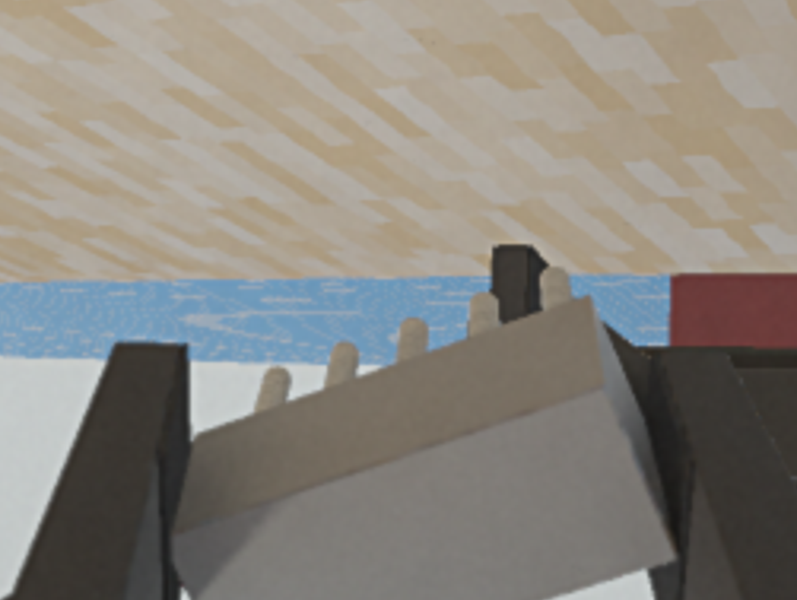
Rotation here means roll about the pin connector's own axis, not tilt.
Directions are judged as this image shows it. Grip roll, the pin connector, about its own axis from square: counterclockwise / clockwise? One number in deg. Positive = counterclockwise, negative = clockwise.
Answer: 24
